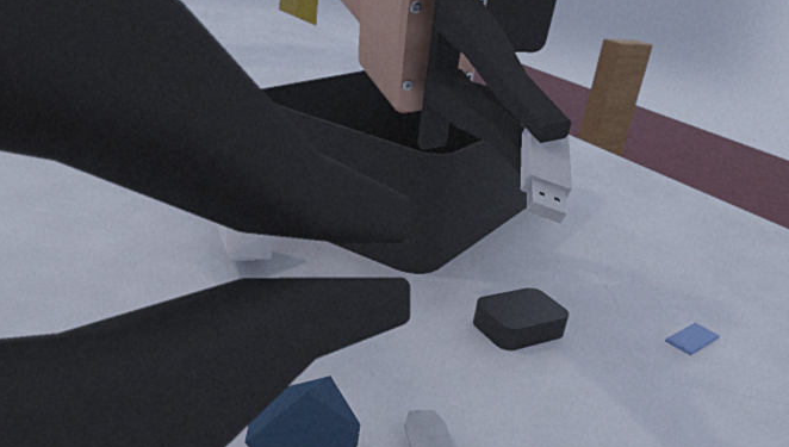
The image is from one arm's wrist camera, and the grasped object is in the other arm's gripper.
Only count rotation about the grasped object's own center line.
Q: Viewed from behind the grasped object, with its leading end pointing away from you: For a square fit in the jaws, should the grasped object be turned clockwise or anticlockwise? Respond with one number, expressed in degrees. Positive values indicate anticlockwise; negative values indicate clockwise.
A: -12
